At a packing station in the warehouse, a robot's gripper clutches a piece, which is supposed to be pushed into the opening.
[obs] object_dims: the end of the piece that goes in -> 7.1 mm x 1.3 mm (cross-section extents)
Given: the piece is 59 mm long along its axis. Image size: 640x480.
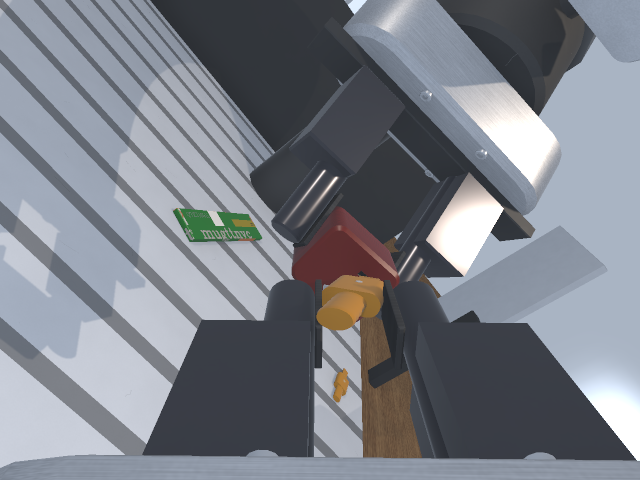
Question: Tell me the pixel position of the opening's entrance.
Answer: x=366, y=279

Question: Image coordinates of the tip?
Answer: x=369, y=278

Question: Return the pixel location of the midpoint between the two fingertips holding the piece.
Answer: x=351, y=297

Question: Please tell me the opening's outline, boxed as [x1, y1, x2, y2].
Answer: [358, 271, 375, 286]

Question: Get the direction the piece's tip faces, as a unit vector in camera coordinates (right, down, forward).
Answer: [0.25, -0.07, 0.96]

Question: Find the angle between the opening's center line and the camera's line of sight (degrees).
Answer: 27 degrees

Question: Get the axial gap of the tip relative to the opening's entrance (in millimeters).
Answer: 2.2 mm

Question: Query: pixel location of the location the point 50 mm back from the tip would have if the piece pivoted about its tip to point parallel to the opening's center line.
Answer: x=390, y=365

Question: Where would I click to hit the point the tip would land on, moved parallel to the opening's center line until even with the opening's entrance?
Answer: x=369, y=276

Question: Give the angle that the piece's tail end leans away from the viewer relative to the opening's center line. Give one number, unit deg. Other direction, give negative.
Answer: -20

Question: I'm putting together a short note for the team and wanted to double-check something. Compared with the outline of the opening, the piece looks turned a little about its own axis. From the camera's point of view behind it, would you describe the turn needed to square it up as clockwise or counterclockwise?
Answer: Clockwise

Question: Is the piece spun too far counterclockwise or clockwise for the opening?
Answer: Counterclockwise

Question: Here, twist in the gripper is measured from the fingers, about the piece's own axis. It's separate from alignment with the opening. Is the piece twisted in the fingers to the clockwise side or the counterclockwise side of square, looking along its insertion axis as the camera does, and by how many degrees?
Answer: the clockwise side, 6 degrees

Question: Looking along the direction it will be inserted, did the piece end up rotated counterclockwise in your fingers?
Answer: No

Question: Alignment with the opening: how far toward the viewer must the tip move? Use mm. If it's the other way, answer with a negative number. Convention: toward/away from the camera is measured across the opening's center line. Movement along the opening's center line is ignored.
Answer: -0.9

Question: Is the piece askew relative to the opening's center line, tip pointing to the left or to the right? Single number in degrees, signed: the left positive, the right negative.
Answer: -10

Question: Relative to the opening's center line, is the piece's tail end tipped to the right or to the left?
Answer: left

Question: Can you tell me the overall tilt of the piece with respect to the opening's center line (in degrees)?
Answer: 22 degrees

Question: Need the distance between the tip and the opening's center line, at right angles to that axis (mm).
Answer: 1.4 mm
